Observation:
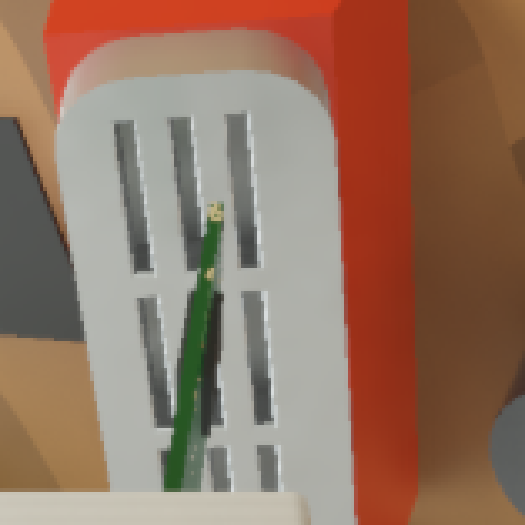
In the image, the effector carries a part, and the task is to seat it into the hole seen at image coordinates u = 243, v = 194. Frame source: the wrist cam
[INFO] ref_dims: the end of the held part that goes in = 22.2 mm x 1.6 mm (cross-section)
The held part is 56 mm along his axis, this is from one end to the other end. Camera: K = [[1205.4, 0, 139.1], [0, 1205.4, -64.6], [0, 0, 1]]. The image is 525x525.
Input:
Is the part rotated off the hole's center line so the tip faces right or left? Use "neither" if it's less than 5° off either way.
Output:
Right

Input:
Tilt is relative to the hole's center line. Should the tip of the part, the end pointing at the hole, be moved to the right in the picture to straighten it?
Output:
No

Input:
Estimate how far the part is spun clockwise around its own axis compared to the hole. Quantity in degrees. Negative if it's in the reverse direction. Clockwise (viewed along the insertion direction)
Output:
6.3

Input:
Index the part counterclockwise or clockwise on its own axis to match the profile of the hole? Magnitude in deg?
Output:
Counterclockwise, 6.3°

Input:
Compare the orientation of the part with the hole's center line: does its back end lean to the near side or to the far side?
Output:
Far side

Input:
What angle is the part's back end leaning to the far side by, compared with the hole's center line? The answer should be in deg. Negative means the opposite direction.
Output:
2.7

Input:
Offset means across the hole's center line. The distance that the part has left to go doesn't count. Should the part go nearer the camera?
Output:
Yes

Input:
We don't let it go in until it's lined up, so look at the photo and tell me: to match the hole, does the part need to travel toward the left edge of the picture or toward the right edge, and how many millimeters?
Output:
Toward the right edge, 3.7 mm

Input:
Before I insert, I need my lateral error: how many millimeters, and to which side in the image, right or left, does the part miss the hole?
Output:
3.7 mm, left
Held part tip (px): (214, 276)
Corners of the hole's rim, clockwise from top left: (225, 116), (246, 114), (260, 268), (240, 269)
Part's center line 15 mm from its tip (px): (200, 376)
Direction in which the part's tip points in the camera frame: [0.16, -0.46, 0.87]
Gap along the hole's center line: 11.2 mm
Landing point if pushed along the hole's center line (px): (214, 215)
